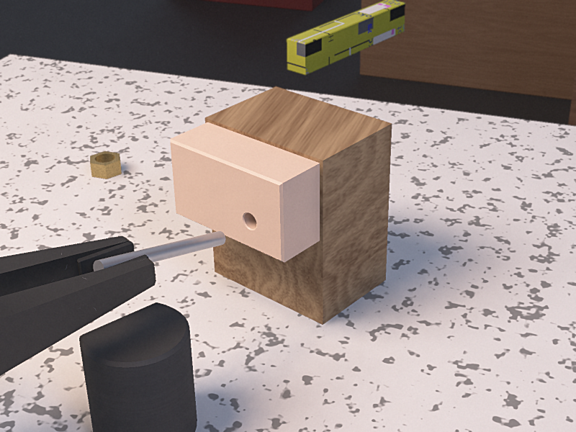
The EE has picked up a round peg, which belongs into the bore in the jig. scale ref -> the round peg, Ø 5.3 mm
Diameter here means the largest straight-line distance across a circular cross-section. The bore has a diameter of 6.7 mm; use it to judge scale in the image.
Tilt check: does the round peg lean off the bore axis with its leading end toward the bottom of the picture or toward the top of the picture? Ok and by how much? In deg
10 degrees down
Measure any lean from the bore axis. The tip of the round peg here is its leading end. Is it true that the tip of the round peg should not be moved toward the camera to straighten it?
No
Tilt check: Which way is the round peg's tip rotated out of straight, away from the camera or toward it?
The tip is rotated 11° away from the camera.
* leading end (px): (220, 237)
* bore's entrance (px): (249, 221)
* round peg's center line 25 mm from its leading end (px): (173, 249)
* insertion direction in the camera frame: [0.66, -0.38, 0.65]
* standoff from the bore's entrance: 16 mm
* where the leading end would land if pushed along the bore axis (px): (249, 221)
